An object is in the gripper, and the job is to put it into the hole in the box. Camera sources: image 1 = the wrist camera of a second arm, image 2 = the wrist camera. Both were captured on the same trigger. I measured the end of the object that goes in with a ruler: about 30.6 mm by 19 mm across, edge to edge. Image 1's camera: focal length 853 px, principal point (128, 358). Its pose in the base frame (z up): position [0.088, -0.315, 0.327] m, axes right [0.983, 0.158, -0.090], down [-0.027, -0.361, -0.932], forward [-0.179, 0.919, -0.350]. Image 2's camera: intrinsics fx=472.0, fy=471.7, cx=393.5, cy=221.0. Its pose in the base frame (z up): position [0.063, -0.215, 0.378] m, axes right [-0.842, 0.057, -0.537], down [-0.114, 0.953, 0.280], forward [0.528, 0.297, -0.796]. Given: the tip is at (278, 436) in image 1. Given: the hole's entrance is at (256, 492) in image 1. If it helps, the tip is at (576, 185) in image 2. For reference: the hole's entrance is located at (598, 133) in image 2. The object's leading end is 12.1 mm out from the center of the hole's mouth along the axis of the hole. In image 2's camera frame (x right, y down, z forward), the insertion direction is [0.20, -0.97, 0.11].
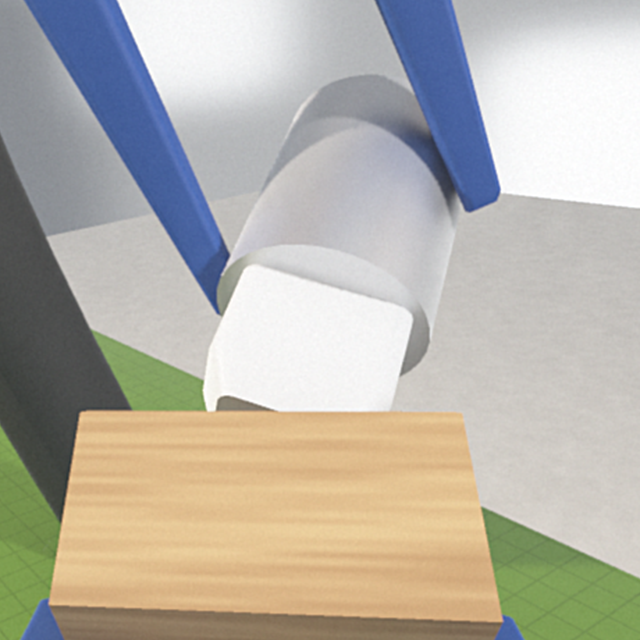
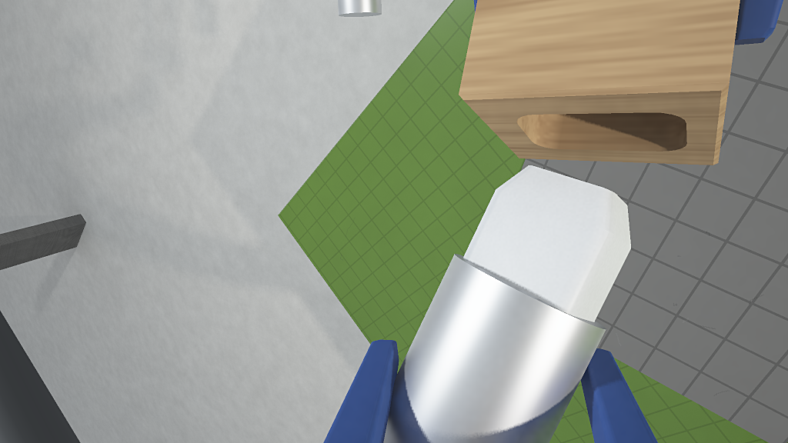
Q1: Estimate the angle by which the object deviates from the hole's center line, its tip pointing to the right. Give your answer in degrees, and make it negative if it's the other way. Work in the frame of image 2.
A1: 16

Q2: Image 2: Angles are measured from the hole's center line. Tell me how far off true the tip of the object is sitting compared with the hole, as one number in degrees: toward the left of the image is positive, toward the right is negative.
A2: -16°

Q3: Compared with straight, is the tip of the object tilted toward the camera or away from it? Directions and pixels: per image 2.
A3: The tip is tilted 4° toward the camera.

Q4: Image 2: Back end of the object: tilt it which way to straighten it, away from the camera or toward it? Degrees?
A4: Toward the camera, 4°

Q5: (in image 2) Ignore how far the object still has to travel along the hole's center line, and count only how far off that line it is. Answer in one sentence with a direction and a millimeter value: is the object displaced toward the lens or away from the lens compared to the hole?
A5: It is displaced 3.1 mm away from the lens.

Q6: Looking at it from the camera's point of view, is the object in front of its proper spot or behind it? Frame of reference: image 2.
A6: behind

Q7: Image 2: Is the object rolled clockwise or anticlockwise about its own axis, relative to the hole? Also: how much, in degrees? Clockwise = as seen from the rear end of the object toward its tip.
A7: Anticlockwise, 9 deg

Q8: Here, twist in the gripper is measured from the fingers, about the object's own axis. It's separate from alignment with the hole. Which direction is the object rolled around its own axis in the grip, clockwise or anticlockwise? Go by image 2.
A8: Anticlockwise

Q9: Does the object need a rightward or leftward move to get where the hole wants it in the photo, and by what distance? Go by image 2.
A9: Rightward, 3.0 mm

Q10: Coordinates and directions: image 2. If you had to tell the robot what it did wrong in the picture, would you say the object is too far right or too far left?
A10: I'd say it's too far left.

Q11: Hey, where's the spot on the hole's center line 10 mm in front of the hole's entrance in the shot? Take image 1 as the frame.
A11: (256, 438)

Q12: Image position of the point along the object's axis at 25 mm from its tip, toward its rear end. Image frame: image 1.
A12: (315, 329)

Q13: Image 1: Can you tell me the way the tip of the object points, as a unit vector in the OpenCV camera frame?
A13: [-0.37, 0.72, -0.58]

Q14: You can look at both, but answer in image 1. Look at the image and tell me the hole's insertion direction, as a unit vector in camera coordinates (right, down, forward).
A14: [-0.10, 0.76, -0.64]

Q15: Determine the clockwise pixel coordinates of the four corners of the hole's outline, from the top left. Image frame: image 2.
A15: (510, 114), (685, 111), (687, 152), (537, 148)

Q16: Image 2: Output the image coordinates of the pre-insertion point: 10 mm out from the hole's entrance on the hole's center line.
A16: (592, 174)

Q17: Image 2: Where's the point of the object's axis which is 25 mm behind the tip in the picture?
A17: (530, 279)

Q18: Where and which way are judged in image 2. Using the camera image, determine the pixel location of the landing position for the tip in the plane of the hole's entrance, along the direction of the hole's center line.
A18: (584, 136)

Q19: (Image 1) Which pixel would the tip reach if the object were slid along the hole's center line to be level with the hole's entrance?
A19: (279, 500)

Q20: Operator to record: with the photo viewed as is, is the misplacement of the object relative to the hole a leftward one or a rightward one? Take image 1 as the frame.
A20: Rightward

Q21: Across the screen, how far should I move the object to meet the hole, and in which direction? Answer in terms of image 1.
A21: 3.6 mm to the left
